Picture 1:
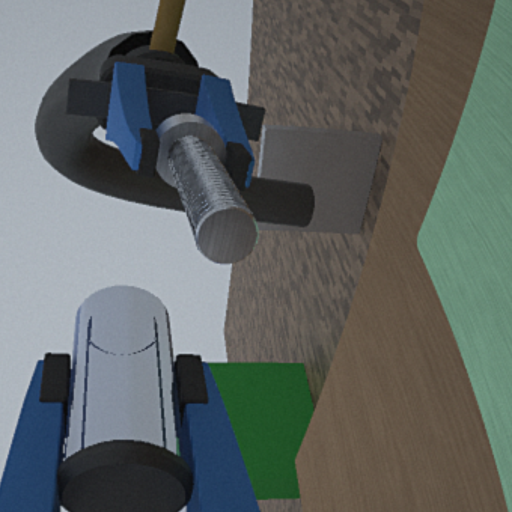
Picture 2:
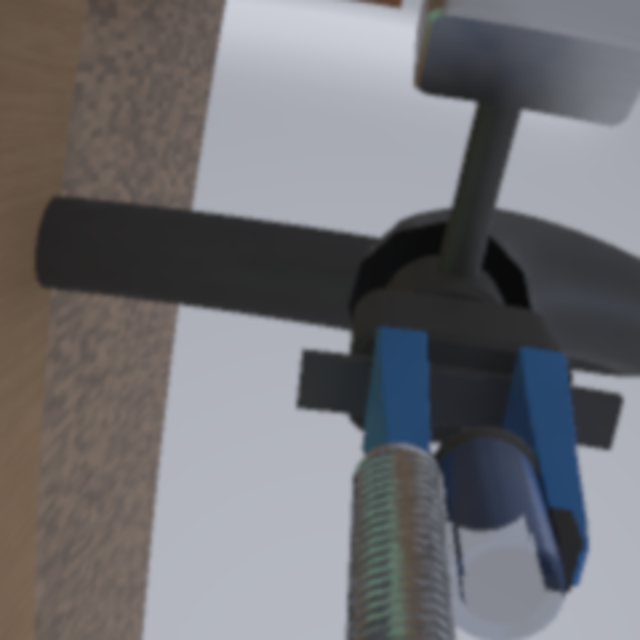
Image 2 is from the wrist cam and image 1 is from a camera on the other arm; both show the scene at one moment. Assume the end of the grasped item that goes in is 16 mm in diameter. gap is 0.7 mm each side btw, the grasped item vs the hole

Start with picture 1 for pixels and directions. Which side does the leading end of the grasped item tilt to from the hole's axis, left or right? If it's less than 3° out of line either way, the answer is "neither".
neither

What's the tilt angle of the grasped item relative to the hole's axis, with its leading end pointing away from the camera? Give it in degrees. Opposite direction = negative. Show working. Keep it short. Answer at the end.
Leading end at (227, 236)
50 mm back along its center line: (197, 170)
If it were straight, that would be at (200, 155)
The difference has a component of 13.7 px farther from the camera
At about 2.88 px/mm, that's 13.7 / 2.88 = 4.8 mm
Its tail end leans asin(4.8 / 50) = 6° that way, so its leading end points closer to the camera
=> -6

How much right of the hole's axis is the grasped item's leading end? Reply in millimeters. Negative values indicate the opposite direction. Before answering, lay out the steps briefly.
Leading end at (227, 236), hole at (122, 323)
Gap along the axis ≈ 5.3 mm
Pushed straight in, it lands at (231, 248)
Its miss has a component of 119.0 px right
Scale that way ≈ 4.16 px/mm
Offset = 119.0 / 4.16 = 28.6 mm
=> 28.6

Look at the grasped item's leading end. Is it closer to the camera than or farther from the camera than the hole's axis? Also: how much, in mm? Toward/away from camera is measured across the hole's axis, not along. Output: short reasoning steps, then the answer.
Picture 1: leading end at (227, 236), hole at (122, 323)
Picture 2: leading end at (397, 480), hole at (504, 592)
Let g be the gap along the axis, d the offset away from picture 1's camera, and s the offset to the right in picture 1
s ≈ 28.6 mm
In picture 1 it looks 20.5 mm out along the axis: 0.63 g - 0.76 d + 0.12 s = 20.5
In picture 2 it looks -22.6 mm out along the axis: 0.55 g + 0.71 d - 0.45 s = -22.6
Solving: g = 5.5 mm, d = -17.9 mm
=> 17.9 mm closer
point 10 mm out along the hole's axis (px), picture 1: (121, 299)
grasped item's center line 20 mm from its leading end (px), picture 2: (398, 547)
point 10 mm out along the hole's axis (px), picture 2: (510, 621)
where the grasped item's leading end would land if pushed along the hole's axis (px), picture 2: (396, 467)
